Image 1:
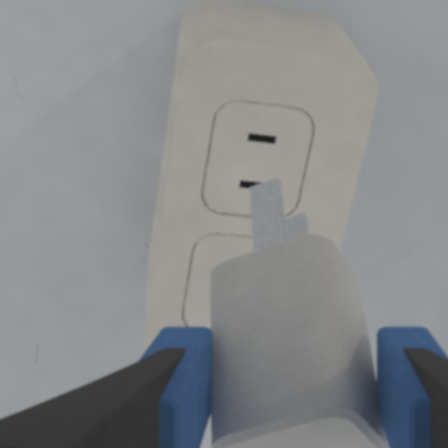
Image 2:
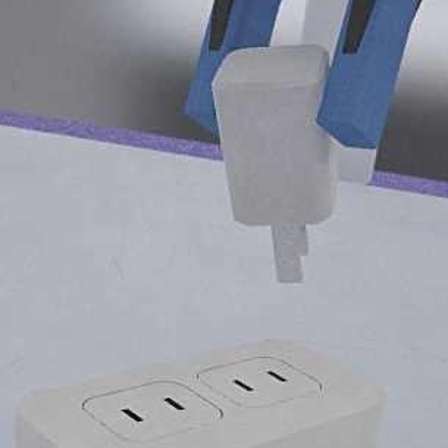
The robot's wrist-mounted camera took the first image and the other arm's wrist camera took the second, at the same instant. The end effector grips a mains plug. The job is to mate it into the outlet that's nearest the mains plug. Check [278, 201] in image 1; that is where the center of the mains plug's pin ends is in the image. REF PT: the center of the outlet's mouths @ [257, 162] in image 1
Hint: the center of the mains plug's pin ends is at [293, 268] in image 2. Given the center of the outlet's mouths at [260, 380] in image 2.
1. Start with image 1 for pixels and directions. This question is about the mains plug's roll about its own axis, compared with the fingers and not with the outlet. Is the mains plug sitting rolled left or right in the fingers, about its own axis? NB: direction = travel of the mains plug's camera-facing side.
Left
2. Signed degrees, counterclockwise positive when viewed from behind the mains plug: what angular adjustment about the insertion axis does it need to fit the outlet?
-38
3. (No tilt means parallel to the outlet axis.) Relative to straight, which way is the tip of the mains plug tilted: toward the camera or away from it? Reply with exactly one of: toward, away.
toward
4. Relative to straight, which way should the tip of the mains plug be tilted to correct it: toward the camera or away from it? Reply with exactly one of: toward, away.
away
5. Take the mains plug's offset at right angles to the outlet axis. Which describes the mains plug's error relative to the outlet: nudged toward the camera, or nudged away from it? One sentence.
It's nudged toward the camera.
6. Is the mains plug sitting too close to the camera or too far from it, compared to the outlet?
Too close
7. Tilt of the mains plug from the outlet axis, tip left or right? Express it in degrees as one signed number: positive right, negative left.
7
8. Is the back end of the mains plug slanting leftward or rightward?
It slants leftward.
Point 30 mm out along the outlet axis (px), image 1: [271, 222]
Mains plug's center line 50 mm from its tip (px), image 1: [299, 433]
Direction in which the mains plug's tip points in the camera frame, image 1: [-0.08, -0.71, 0.70]
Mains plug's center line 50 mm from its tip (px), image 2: [272, 79]
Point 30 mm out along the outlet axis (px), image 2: [276, 276]
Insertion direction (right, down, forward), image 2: [-0.14, 0.89, 0.44]
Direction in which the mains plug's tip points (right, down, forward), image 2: [0.12, 0.74, 0.66]
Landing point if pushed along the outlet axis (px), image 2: [276, 377]
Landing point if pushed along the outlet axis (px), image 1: [262, 140]
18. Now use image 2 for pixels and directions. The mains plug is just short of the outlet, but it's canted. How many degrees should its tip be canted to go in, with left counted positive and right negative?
+14°
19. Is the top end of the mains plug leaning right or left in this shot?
Left.
